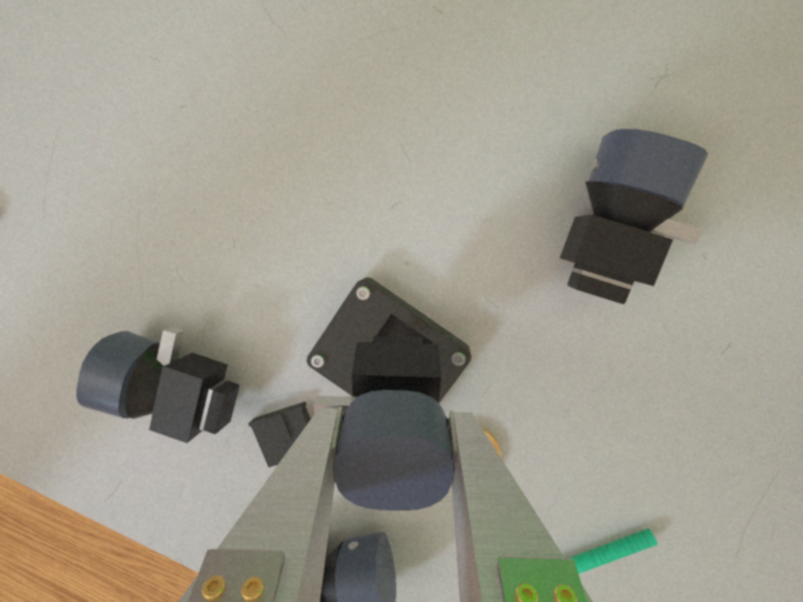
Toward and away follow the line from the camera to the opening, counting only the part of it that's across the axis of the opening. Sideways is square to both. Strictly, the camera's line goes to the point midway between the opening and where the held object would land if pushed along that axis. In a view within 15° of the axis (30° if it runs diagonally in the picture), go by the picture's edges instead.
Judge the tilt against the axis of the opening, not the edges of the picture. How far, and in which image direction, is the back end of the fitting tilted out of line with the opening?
13.5° to the right

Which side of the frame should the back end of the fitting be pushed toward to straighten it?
Left

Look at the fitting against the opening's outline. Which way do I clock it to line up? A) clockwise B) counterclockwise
A

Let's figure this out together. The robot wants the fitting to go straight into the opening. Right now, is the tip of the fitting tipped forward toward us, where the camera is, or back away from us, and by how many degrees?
Forward toward us, 20.7 degrees.

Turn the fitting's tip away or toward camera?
away

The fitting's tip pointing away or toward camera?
toward
